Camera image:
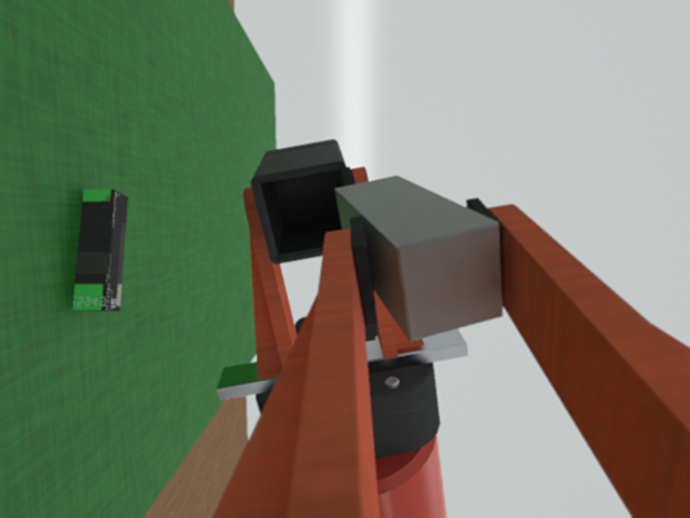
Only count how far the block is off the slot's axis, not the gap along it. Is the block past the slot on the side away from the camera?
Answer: No
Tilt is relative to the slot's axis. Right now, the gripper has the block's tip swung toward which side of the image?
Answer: Left
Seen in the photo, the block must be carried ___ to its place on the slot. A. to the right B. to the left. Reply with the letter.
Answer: B
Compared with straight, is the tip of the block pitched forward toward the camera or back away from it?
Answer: The tip is pitched back away from the camera.
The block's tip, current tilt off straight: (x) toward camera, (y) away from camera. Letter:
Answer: y
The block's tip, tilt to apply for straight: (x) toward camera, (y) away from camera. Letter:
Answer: x
